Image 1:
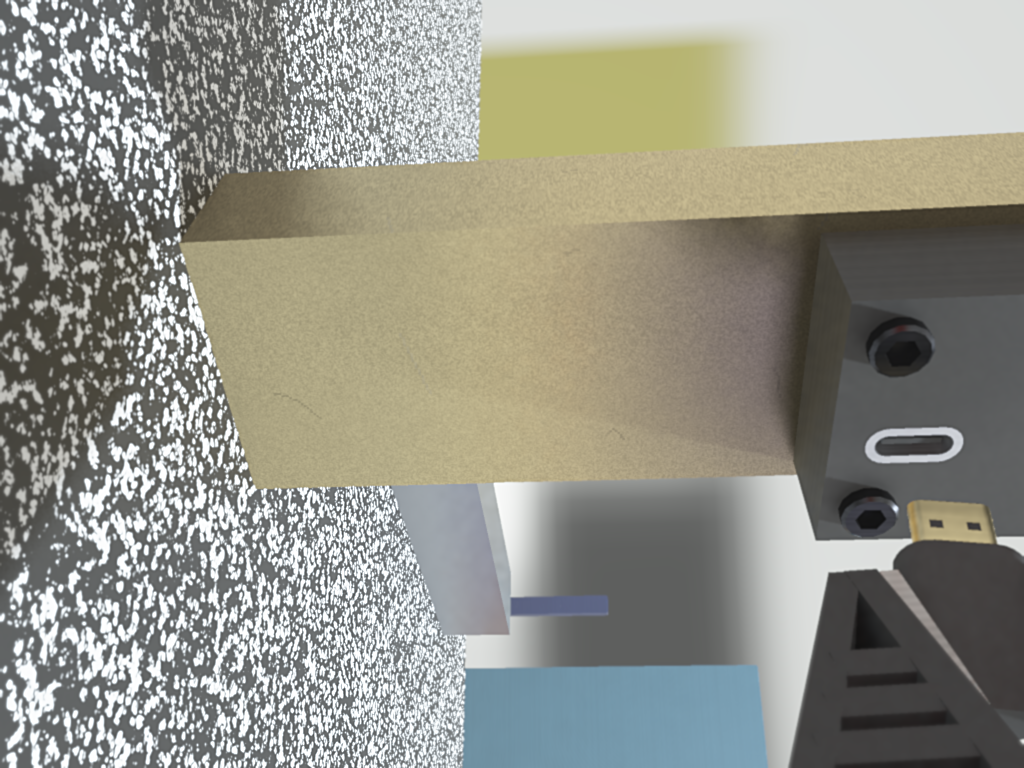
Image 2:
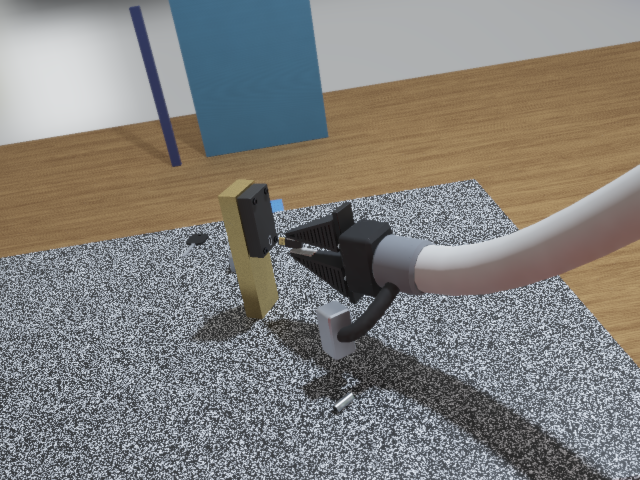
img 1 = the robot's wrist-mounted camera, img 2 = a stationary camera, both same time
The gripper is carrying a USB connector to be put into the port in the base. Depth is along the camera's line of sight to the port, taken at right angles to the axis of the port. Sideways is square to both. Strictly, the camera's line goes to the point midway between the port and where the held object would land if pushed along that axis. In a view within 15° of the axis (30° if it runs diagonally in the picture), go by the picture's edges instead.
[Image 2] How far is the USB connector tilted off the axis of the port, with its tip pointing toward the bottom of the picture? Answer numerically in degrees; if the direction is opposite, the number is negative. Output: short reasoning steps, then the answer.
Tip at (279,240)
20 mm back along its center line: (298,243)
If it were straight, that would be at (296,242)
The difference has a component of 0.9 px toward the bottom of the picture
At about 0.99 px/mm, that's 0.9 / 0.99 = 0.9 mm
Its rear end leans asin(0.9 / 20) = 3° that way, so its tip points toward the top of the picture
=> -3
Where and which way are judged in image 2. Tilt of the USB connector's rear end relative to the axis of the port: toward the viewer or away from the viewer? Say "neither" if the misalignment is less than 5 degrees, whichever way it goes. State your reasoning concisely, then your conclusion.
If it were straight, the USB connector would be seen about 63° from end-on
It's seen about 73° from end-on
Its rear end leans 73 - 63 = 10° away from the viewer, so its tip points toward the viewer
=> Away
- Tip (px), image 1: (947,507)
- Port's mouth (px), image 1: (913,445)
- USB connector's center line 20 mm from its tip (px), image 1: (980,676)
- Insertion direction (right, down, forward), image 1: [0.04, -0.59, 0.80]
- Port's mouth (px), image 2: (270,240)
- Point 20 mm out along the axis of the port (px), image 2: (287,241)
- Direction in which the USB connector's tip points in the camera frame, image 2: [-0.97, -0.12, 0.23]
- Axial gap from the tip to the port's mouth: 10.4 mm
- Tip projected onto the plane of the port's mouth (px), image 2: (270,240)
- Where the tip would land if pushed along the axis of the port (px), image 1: (919,444)
